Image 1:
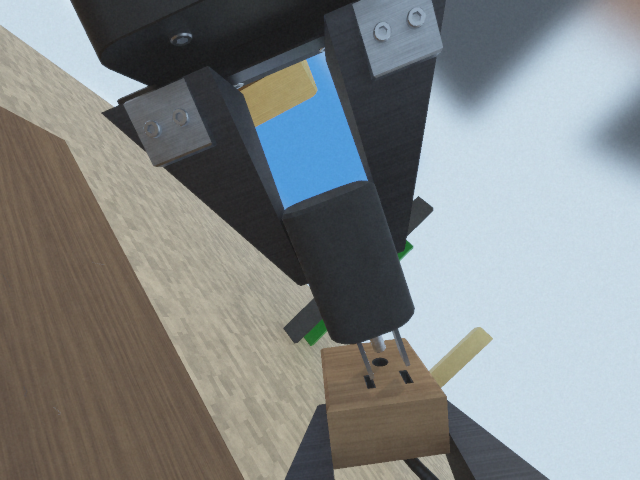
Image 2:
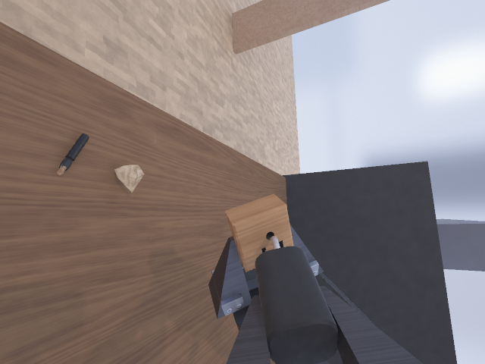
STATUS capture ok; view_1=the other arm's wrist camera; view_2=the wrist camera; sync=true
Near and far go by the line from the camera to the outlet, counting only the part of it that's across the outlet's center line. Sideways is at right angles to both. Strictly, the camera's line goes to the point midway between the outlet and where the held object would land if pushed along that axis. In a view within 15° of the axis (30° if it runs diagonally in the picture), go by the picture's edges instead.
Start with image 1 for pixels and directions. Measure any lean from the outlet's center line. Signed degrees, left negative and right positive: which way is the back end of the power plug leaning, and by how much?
-13°
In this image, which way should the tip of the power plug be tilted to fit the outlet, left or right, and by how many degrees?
Left, 13 degrees
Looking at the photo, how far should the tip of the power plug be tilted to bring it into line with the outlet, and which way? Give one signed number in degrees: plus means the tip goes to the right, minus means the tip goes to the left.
-13°
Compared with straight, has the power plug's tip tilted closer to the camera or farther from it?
Farther from the camera.
